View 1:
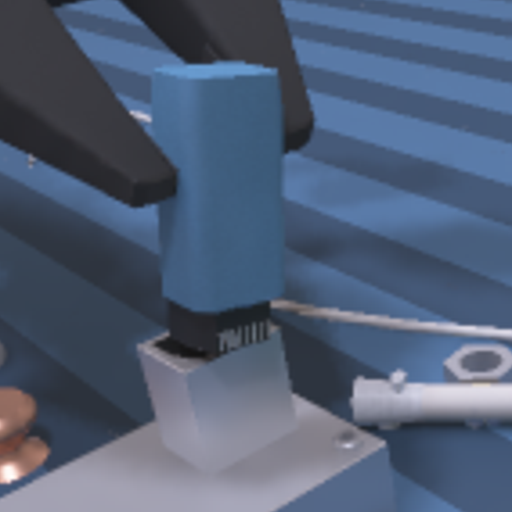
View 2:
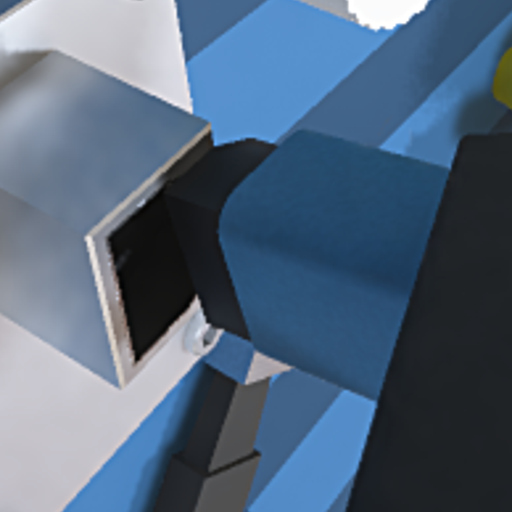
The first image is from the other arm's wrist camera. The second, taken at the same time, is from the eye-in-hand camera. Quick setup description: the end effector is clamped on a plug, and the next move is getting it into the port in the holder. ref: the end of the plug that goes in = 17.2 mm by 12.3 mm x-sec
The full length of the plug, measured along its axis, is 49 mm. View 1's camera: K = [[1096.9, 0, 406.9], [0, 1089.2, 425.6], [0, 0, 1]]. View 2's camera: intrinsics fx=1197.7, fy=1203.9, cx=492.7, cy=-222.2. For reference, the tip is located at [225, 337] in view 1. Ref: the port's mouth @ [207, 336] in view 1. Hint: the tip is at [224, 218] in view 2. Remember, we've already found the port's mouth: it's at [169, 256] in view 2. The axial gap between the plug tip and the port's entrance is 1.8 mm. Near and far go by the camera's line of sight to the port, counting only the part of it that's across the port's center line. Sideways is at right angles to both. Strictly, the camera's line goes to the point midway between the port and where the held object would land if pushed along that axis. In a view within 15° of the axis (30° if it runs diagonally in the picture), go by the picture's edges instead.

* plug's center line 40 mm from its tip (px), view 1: [217, 123]
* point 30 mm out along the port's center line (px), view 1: [173, 190]
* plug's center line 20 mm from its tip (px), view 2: [371, 269]
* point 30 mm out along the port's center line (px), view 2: [409, 388]
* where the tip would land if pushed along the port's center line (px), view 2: [211, 212]
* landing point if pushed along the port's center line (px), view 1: [227, 345]
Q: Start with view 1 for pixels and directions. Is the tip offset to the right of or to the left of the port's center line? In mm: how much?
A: right, 3.3 mm
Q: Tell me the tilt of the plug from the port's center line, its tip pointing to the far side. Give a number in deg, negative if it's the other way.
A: -5
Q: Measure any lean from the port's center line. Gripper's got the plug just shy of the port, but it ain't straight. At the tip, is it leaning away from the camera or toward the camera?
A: Toward
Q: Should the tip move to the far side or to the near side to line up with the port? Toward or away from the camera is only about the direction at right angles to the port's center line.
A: far side
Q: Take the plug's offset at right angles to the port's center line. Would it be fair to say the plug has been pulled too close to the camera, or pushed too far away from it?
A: pulled
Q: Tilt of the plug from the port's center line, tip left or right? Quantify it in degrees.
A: left, 10°
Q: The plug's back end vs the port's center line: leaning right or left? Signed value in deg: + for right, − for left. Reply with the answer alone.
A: 10
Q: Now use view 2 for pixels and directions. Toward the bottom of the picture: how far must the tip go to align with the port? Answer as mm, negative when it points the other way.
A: 5.6
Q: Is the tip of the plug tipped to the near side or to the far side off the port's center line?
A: far side
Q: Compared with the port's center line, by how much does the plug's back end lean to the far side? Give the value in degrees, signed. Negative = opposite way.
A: -10
